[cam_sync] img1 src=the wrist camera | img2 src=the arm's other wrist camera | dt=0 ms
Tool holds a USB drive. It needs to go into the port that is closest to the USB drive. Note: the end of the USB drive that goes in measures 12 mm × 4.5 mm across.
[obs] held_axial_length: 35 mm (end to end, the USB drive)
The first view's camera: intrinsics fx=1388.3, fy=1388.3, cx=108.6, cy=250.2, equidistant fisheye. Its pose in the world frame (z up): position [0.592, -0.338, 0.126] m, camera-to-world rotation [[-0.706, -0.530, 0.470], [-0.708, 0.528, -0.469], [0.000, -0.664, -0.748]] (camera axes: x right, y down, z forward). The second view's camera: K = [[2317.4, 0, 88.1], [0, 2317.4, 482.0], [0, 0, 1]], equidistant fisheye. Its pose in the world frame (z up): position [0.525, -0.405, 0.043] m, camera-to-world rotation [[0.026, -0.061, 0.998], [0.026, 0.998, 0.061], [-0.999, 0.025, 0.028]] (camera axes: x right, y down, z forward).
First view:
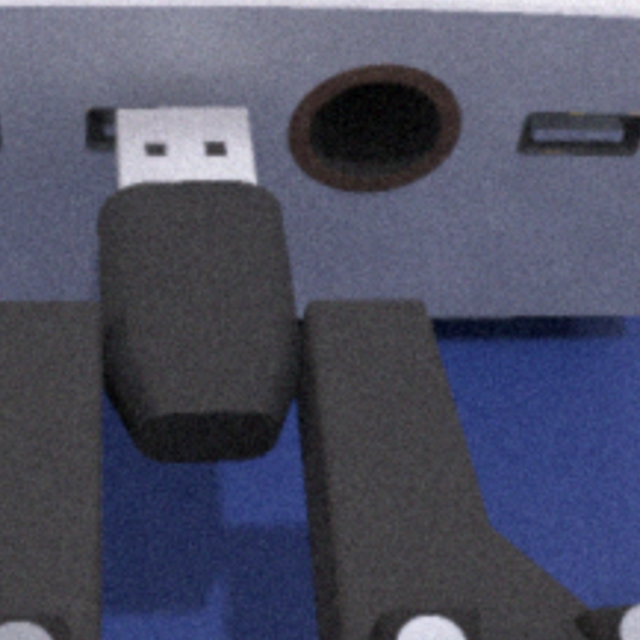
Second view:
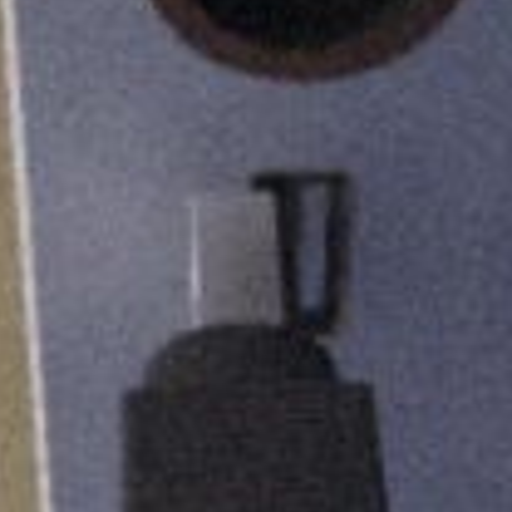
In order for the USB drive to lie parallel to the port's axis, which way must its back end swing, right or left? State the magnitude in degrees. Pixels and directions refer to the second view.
0 deg

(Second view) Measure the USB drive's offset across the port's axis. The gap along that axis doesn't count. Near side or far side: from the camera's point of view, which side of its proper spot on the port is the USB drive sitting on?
Near side

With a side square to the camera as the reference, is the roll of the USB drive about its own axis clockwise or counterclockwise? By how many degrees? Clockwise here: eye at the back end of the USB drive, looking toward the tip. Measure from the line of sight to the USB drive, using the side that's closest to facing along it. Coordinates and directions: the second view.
3 deg clockwise

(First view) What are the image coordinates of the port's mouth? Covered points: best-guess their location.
(154, 129)

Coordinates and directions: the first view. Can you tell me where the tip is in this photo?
(180, 124)

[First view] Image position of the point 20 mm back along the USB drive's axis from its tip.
(195, 288)

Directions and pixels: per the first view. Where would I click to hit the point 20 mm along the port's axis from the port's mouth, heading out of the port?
(159, 288)

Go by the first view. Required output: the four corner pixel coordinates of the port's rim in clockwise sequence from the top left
(88, 109), (221, 110), (218, 149), (88, 148)

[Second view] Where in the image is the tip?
(231, 272)

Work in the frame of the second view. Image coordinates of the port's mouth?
(298, 258)

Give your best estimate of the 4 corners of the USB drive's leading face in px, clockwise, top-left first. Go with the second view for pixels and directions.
(190, 189), (274, 188), (270, 349), (191, 350)

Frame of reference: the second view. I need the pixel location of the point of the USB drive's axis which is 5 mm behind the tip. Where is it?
(234, 334)

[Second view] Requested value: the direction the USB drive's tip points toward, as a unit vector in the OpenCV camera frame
[0.01, -0.73, 0.68]

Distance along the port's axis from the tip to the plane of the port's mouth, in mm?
3.5 mm

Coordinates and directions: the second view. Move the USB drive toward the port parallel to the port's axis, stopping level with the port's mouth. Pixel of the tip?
(229, 230)

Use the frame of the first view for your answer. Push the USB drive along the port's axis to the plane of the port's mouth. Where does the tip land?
(179, 99)
